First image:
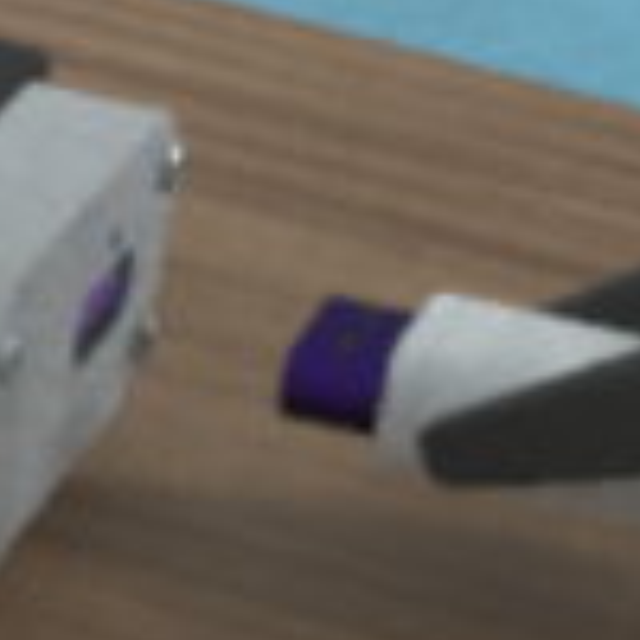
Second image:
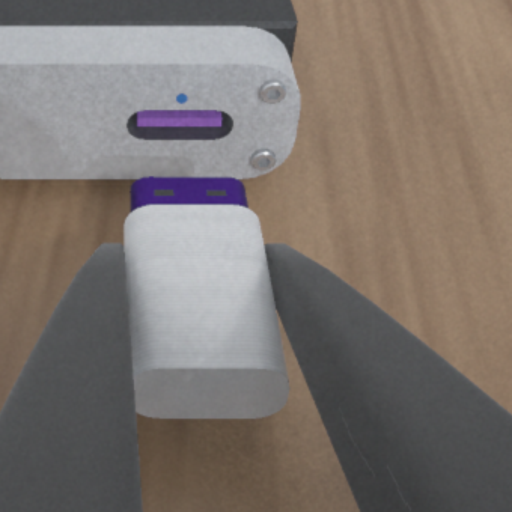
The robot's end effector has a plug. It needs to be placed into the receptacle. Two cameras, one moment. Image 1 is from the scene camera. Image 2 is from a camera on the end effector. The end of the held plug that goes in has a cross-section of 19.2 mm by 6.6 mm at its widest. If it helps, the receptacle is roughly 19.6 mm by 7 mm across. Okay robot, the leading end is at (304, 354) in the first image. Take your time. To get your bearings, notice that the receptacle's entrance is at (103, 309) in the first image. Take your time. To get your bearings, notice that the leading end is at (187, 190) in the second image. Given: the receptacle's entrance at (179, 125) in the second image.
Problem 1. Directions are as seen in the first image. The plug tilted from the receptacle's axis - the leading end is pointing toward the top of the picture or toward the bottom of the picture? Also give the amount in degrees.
0°
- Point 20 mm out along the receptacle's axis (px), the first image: (333, 362)
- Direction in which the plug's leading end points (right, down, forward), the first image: [-0.94, -0.21, 0.26]
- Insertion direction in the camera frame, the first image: [-0.94, -0.21, 0.25]
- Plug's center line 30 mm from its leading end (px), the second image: (202, 337)
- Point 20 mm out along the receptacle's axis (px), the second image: (187, 201)
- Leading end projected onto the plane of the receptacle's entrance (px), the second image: (180, 124)
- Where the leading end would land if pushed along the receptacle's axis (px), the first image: (103, 307)
